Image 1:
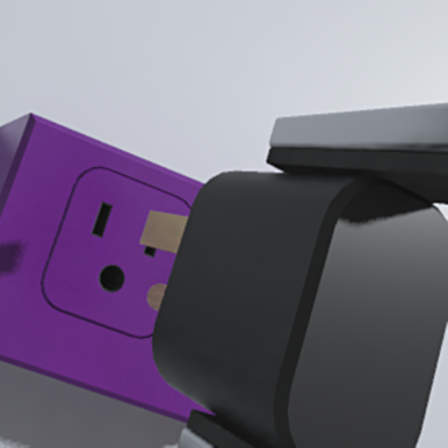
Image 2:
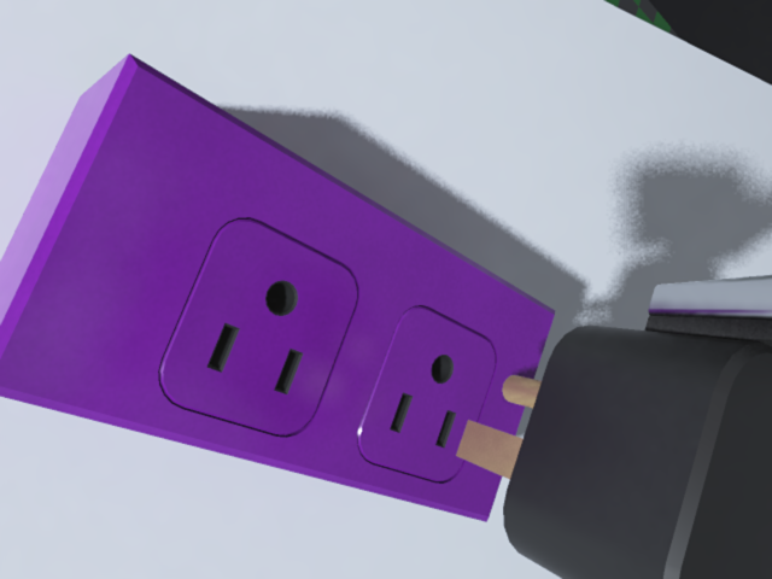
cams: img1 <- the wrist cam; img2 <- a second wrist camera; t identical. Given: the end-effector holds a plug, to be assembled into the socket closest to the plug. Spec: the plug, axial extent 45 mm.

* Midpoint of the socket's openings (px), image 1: (120, 252)
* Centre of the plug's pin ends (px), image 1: (166, 265)
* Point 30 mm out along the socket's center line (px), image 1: (186, 272)
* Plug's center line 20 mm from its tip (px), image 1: (237, 287)
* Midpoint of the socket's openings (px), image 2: (432, 396)
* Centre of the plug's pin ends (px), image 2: (500, 420)
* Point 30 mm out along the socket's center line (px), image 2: (550, 435)
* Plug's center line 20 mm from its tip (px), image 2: (587, 448)
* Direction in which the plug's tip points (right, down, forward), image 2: [-0.49, -0.03, 0.87]
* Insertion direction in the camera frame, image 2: [-0.58, -0.08, 0.81]
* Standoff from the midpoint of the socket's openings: 19.9 mm
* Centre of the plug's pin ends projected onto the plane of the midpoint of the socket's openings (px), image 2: (428, 396)
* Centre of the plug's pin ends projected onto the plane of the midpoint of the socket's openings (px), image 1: (125, 253)

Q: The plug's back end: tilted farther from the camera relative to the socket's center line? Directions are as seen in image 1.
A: Yes

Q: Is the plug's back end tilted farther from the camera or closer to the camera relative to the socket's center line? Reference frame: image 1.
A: Farther

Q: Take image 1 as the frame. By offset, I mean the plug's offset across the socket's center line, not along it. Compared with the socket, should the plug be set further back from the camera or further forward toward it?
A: Further forward

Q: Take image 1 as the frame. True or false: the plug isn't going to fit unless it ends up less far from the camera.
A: True

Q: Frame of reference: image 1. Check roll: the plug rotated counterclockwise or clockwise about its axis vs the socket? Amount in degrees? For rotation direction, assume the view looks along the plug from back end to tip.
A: 0°

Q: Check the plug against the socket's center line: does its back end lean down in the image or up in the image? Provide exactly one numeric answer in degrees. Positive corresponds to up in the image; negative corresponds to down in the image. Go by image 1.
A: 0

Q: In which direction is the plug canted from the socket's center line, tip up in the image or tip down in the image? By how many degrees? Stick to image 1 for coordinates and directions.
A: 0°
